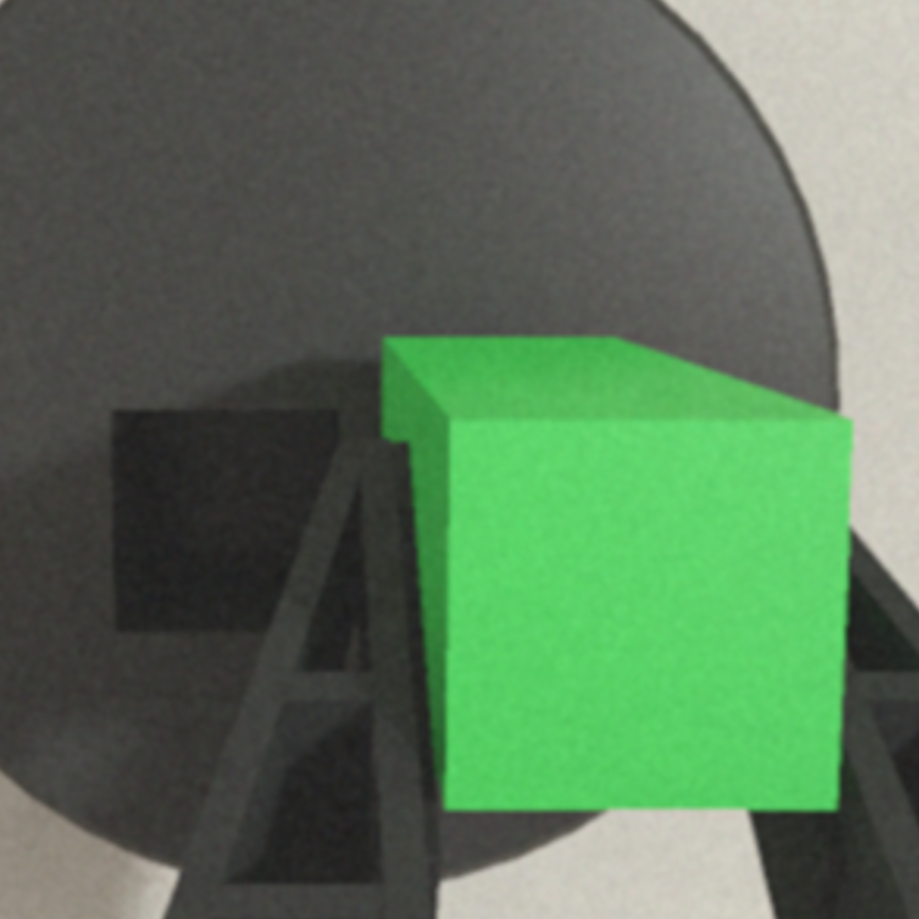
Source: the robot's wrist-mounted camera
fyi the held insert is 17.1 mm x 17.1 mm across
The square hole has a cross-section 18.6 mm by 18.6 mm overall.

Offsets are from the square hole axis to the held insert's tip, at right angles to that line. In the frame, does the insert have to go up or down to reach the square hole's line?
It has to go down in the frame.
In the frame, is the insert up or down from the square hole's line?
It's up from the line in the frame.
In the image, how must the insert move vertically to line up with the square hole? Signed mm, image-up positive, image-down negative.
-7.2 mm
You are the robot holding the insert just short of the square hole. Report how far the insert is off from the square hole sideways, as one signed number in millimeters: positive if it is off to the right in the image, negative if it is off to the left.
+20.8 mm
